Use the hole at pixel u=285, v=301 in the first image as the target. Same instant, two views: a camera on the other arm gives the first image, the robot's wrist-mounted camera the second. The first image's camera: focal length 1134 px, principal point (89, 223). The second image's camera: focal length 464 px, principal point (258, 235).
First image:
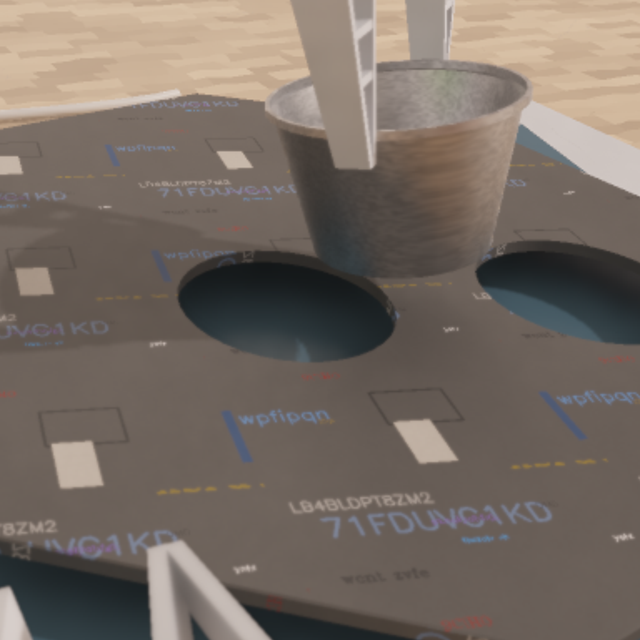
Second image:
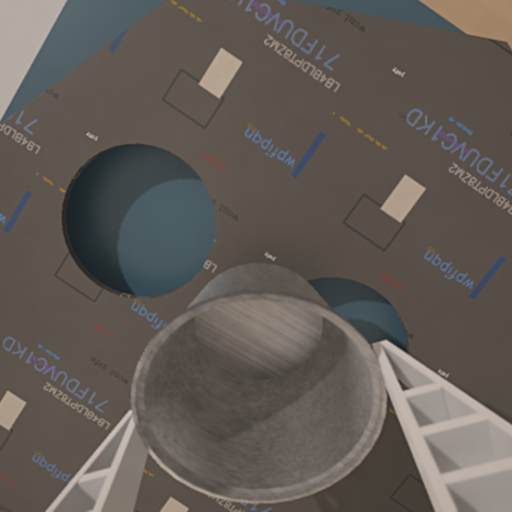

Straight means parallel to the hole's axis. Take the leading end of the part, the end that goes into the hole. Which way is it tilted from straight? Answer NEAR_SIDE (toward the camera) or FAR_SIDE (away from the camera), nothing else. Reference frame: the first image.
NEAR_SIDE
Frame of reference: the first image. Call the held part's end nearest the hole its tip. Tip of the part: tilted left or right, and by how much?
Right by 11°
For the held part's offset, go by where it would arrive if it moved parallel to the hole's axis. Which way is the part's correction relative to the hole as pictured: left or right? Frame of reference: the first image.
Left
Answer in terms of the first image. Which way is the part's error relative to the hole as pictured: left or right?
Right
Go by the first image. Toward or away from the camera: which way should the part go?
Toward the camera
